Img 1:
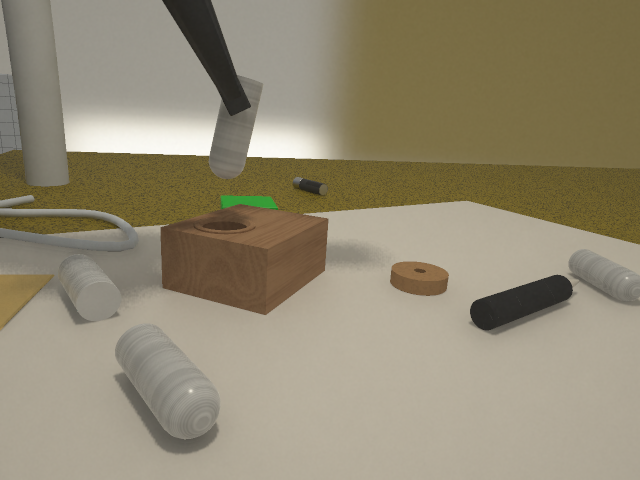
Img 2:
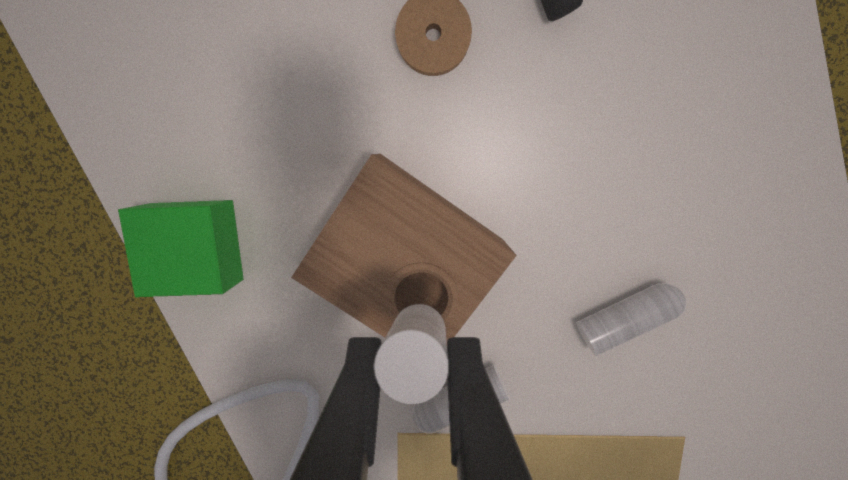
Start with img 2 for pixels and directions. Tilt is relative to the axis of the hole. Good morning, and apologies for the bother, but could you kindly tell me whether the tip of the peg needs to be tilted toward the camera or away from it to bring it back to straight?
Toward
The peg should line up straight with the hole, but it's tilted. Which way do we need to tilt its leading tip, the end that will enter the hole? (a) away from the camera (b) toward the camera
b
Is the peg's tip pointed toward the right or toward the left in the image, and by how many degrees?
Toward the right, 2.1°
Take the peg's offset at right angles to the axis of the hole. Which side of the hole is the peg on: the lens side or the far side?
the far side
